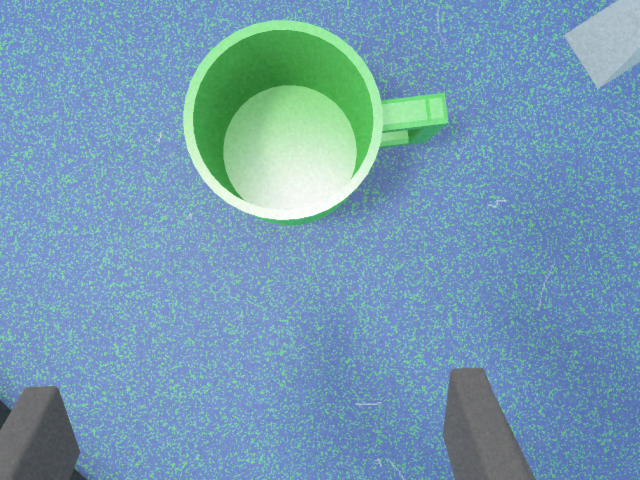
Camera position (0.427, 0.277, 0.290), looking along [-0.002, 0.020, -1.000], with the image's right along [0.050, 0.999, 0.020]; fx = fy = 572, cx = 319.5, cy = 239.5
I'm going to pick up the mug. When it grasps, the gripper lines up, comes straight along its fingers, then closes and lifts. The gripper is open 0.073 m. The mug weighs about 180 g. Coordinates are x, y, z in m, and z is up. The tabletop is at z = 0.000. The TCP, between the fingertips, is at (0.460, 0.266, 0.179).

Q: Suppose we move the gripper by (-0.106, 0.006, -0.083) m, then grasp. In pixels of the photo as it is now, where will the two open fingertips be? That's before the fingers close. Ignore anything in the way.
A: (174, 31) and (389, 24)

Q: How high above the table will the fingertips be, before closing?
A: 0.095 m

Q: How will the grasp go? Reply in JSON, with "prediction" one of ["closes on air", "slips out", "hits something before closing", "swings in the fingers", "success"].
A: {"prediction": "closes on air"}
